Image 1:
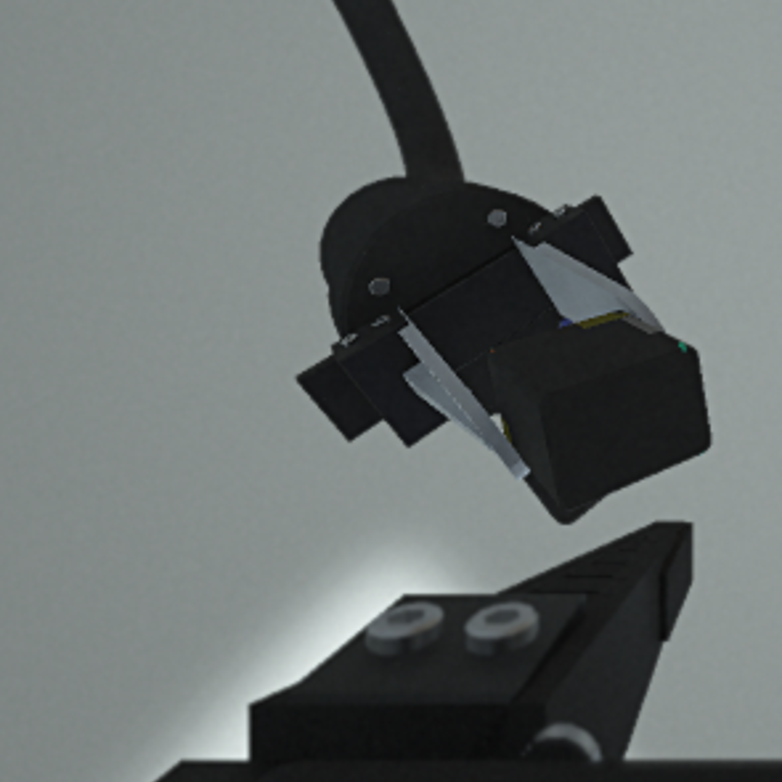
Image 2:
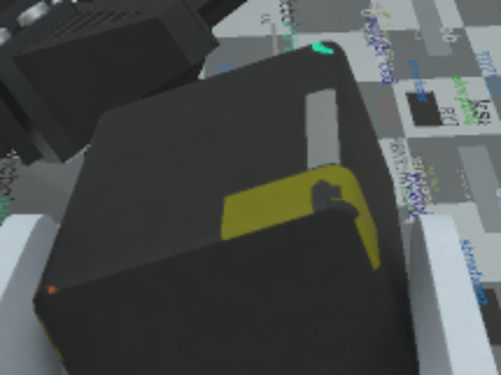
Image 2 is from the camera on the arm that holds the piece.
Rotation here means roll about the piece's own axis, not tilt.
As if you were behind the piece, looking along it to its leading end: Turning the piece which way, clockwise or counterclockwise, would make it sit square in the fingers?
Clockwise

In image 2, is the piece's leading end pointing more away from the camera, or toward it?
Away
